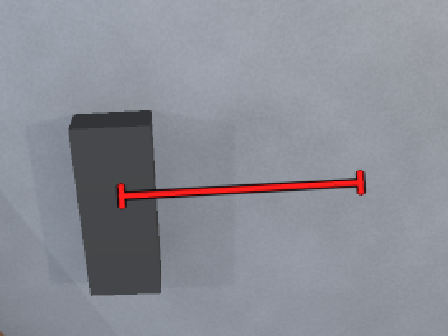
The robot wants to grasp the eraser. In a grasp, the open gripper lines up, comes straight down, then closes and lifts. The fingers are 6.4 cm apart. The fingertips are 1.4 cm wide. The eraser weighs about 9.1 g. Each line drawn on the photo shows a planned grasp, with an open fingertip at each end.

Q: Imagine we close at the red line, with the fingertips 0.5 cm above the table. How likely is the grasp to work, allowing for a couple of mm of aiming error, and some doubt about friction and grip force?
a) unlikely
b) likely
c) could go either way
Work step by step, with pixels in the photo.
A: Open fingertips: (121, 196) and (360, 182)
Way in: a finger hits the eraser at (111, 199).
Answer: a
